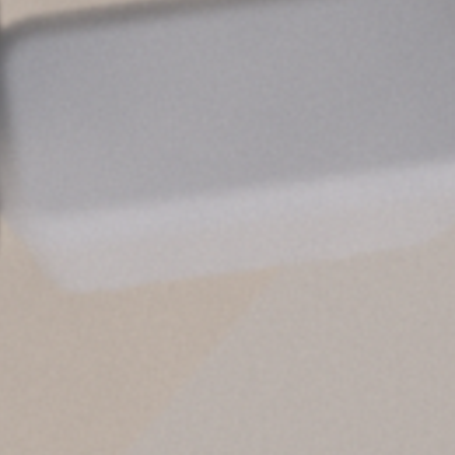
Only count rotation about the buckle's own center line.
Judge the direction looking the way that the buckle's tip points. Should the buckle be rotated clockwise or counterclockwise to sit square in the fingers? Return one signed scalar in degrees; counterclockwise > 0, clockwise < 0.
-8
